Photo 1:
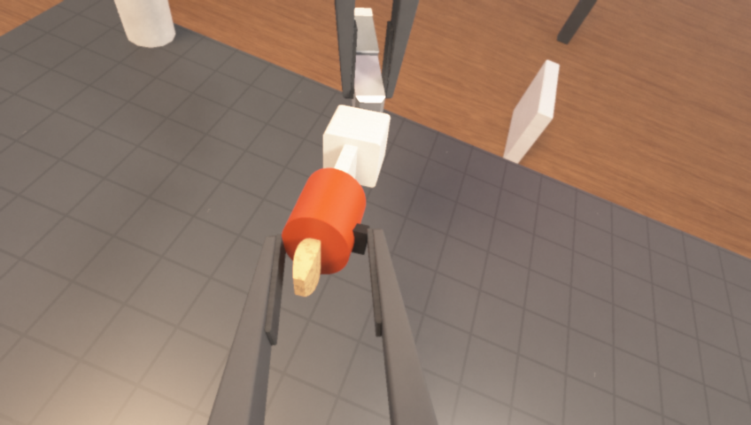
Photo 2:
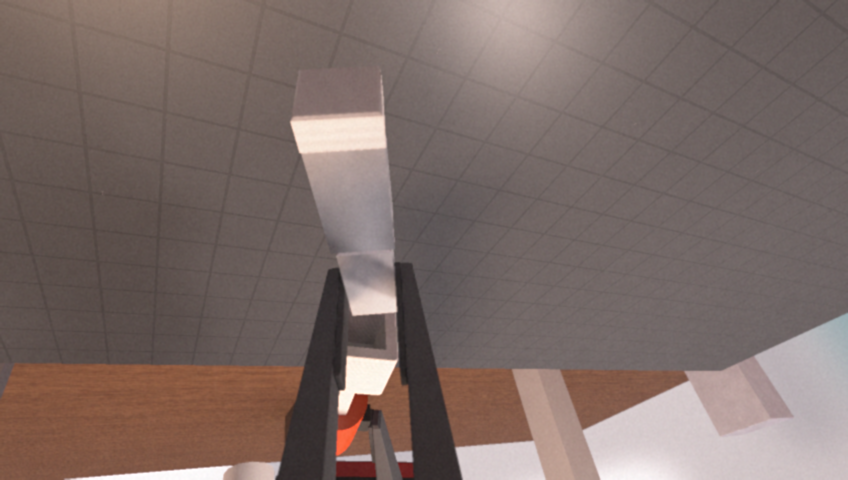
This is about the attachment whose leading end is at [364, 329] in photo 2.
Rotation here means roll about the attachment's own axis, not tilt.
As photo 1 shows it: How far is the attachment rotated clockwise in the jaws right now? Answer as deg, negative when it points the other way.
+6.1

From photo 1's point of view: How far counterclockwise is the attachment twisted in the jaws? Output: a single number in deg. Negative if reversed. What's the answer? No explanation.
-6.1

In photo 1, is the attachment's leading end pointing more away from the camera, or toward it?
away

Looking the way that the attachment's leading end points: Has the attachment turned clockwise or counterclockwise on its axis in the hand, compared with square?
clockwise
